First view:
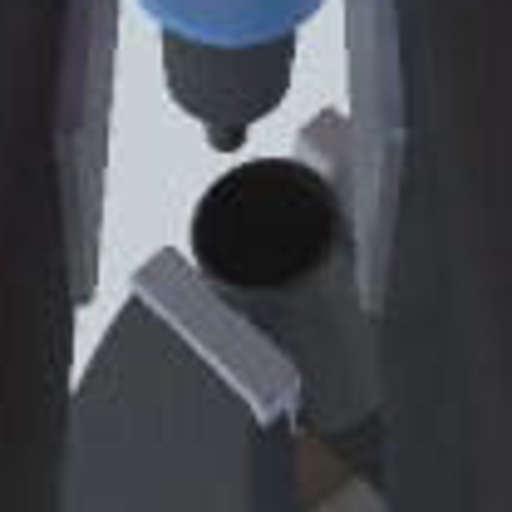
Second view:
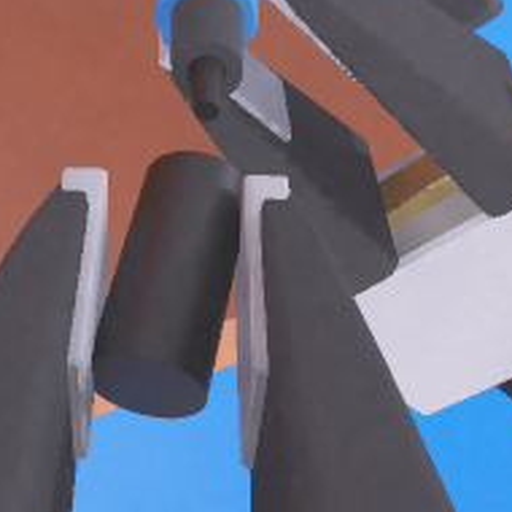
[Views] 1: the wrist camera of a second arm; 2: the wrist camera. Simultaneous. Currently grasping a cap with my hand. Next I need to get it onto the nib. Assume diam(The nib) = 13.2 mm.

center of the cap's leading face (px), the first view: (264, 223)
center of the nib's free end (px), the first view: (226, 136)
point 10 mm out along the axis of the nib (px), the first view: (224, 189)
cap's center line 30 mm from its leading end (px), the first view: (321, 351)
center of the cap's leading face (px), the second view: (198, 185)
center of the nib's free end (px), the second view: (206, 111)
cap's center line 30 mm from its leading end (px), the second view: (151, 363)
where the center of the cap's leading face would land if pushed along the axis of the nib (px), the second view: (198, 136)
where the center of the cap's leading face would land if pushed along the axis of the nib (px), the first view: (268, 160)
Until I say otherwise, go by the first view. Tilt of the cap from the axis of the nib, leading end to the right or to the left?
left
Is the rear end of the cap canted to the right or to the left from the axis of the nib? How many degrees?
right, 14°
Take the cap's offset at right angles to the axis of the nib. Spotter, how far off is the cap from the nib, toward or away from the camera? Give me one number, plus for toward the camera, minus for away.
+2.5 mm
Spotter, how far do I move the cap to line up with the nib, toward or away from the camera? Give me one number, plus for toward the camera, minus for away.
-2.5 mm
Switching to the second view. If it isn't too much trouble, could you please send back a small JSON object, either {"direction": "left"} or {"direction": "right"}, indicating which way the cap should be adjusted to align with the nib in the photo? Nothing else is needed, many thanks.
{"direction": "right"}
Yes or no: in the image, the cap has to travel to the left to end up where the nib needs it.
No
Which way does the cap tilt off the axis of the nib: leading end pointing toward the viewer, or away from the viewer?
toward
